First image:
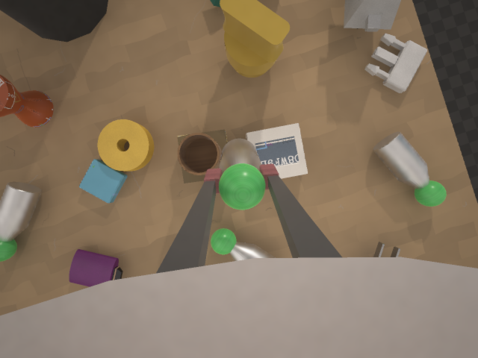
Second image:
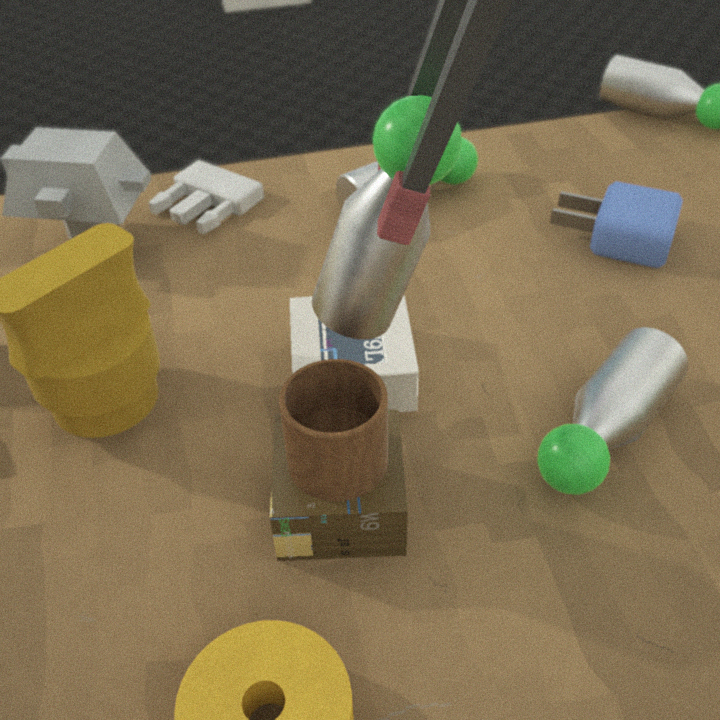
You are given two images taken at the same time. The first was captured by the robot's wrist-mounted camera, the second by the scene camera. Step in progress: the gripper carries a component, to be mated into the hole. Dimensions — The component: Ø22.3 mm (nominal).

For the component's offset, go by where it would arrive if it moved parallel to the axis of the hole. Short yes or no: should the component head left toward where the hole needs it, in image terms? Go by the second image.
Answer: Yes
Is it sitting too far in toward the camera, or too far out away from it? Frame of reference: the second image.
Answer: Too far out away from it
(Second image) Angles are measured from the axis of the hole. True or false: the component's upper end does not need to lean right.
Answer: true
